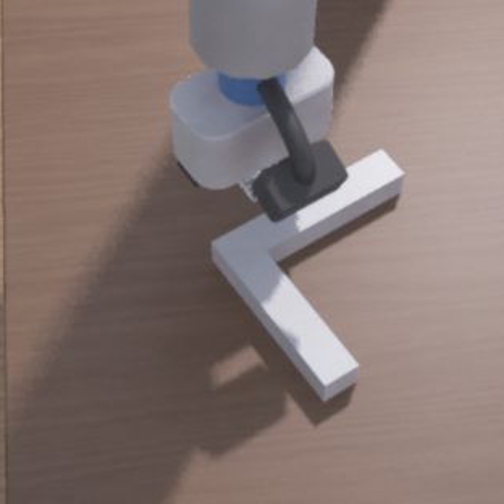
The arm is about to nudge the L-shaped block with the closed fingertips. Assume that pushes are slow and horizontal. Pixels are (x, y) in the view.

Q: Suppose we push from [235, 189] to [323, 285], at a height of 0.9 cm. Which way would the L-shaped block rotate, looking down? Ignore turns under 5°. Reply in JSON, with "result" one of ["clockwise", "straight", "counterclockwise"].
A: {"result": "straight"}
